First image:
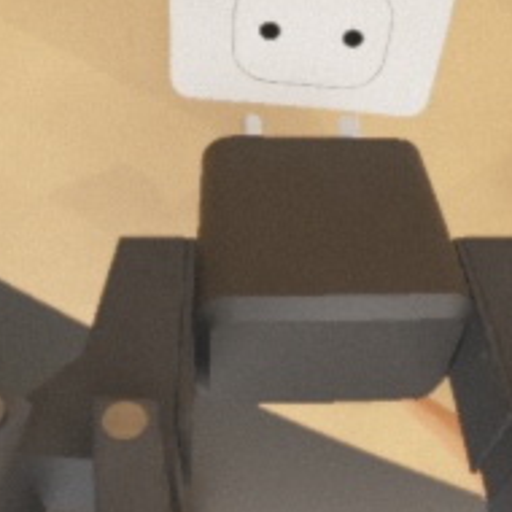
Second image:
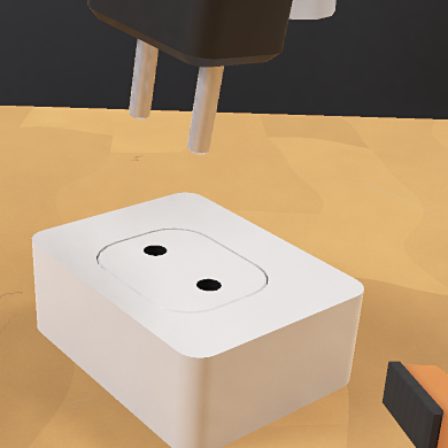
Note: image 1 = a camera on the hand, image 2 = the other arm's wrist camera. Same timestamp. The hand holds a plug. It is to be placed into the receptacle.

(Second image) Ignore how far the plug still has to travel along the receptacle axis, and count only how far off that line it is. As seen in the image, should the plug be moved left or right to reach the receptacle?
Right
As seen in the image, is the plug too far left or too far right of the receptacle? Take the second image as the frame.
Too far left
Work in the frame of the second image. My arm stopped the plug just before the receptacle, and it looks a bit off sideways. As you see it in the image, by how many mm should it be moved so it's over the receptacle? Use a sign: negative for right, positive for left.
-4 mm
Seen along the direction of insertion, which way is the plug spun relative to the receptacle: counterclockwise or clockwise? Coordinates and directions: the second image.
It's spun counterclockwise.
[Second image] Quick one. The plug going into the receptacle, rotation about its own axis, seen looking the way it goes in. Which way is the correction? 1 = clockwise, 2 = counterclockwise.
1
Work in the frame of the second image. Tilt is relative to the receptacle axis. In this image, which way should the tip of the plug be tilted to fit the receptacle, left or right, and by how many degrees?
Right, 7 degrees
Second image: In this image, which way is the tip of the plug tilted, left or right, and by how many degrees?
Left, 7 degrees
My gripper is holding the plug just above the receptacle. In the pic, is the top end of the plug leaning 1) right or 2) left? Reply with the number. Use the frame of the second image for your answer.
1
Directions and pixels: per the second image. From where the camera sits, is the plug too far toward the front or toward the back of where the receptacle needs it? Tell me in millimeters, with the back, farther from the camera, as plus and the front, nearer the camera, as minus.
+1 mm
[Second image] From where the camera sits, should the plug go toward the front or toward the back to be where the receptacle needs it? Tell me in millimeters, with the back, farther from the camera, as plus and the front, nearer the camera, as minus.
-1 mm
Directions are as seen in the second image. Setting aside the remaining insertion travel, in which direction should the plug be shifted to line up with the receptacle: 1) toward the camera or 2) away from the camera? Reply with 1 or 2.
1
